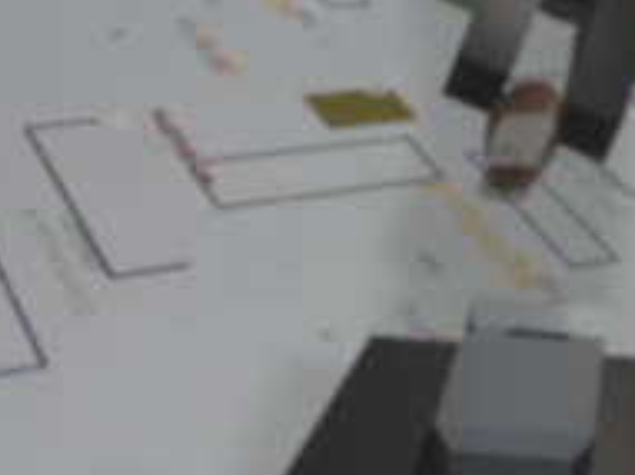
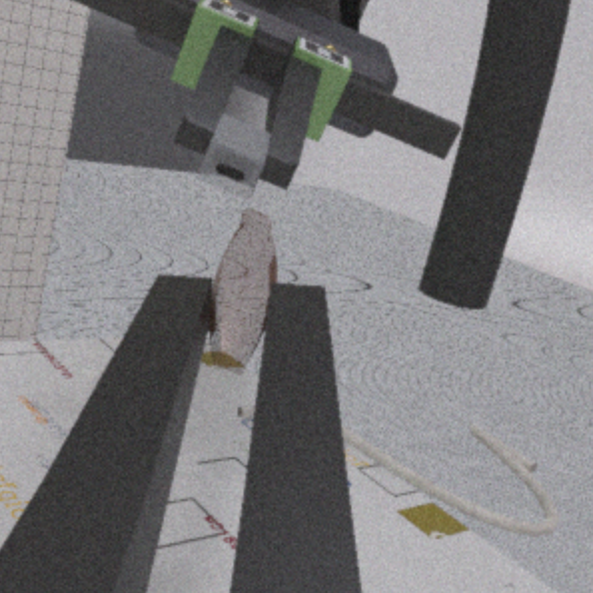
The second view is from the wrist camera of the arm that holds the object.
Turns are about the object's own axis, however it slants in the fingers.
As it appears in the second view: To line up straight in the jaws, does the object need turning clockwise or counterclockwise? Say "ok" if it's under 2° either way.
Counterclockwise
